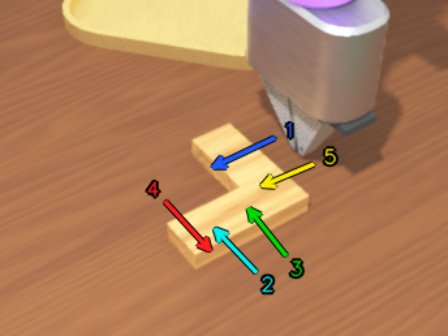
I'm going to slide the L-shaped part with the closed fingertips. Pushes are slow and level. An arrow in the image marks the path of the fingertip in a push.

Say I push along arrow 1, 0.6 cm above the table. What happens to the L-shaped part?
It slides, and turns counterclockwise by about 25° (seen from above).
